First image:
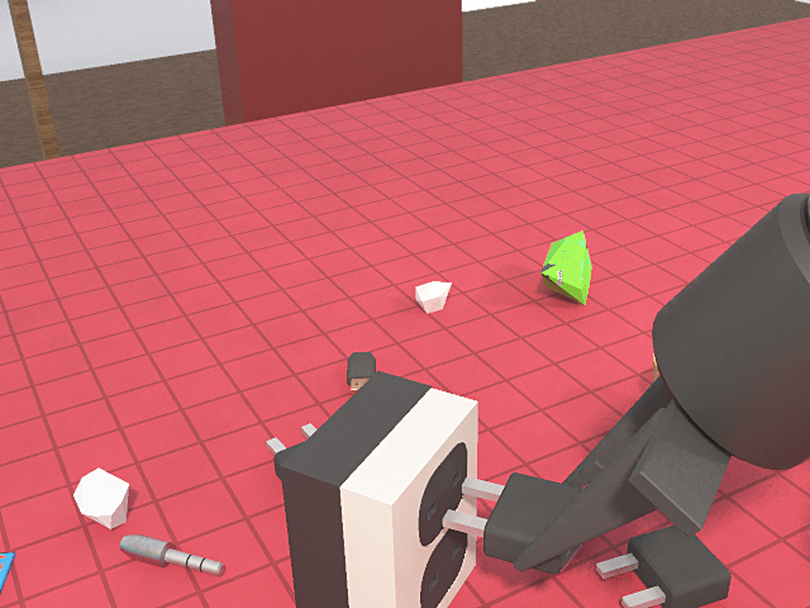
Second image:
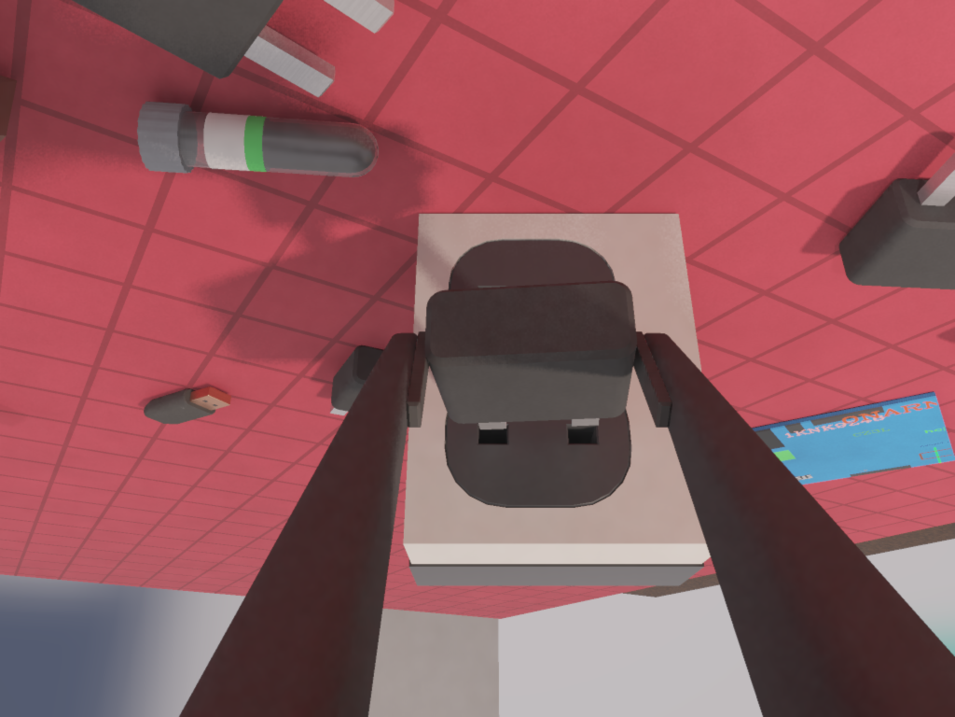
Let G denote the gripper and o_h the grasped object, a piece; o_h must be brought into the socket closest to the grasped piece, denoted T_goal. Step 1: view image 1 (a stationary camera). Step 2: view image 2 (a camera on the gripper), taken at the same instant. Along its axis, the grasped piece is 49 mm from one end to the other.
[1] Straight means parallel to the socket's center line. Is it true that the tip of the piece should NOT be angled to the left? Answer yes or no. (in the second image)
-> no

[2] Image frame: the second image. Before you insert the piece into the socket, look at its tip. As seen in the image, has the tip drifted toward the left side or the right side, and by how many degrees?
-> The right side, 5.9 degrees

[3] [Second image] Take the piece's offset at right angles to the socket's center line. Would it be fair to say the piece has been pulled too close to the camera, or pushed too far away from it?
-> pushed

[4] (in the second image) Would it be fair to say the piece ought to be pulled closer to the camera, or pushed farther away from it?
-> pulled
